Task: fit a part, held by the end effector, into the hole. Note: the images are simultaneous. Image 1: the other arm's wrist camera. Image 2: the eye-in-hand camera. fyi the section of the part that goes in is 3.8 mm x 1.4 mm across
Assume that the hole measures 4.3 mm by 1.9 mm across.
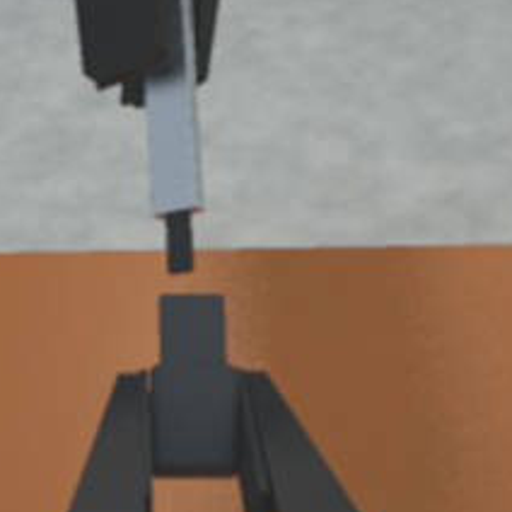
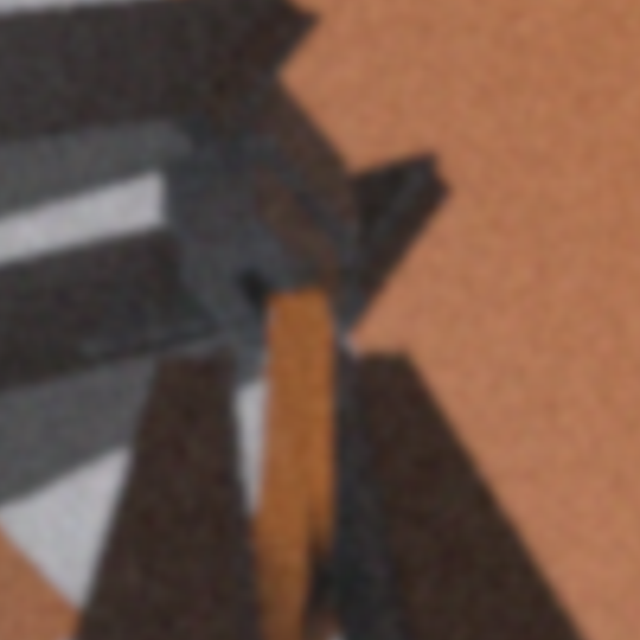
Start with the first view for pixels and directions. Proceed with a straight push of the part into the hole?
No. Tilt the part's rear end 2.0° right and 2.9° farther from the camera, pivoting on its tip. Roll it 26.1° counterclockwise, as seen from its rear end. Move the part 0.13 cm right and 0.47 cm closer to the camera. Then guide it straight in.
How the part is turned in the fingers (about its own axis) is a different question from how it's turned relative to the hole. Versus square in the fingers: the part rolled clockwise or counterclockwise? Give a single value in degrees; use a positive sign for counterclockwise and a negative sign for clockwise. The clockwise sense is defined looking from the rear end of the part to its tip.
11.1
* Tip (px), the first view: (181, 272)
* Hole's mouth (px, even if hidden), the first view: (190, 300)
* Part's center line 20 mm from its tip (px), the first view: (173, 143)
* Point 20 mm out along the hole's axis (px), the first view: (188, 167)
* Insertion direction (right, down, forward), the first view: [0.00, 0.94, -0.35]
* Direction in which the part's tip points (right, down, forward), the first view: [0.04, 0.95, -0.30]
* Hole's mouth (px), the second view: (262, 298)
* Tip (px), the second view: (312, 282)
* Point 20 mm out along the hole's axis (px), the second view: (268, 450)
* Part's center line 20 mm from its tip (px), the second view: (302, 439)
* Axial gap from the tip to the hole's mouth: 0.56 cm
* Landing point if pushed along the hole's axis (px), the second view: (310, 244)
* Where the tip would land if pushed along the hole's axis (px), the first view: (181, 310)
